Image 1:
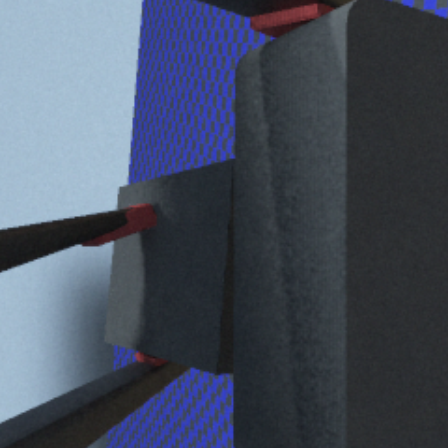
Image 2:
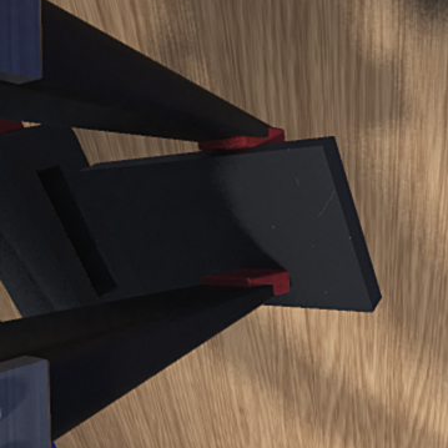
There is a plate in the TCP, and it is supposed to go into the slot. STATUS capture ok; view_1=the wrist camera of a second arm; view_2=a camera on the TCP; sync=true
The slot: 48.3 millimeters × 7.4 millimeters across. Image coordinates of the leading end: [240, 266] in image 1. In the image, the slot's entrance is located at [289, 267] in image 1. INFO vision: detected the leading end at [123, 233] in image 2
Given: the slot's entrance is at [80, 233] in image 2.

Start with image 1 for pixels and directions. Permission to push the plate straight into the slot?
Not yet. Roll the plate 4° clockwise, as seen from its rear end. Then guide it straight in.

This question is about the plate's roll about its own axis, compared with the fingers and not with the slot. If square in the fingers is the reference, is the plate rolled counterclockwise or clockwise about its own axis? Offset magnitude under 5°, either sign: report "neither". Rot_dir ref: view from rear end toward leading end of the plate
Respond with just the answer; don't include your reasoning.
Counterclockwise
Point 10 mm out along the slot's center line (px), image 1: [266, 266]
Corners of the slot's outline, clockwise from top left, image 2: [37, 172], [59, 164], [117, 286], [99, 298]
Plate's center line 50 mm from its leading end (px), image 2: [240, 231]
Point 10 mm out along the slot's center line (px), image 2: [98, 233]
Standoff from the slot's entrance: 22.9 mm
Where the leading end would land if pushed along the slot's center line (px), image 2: [80, 233]
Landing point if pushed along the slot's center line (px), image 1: [288, 267]
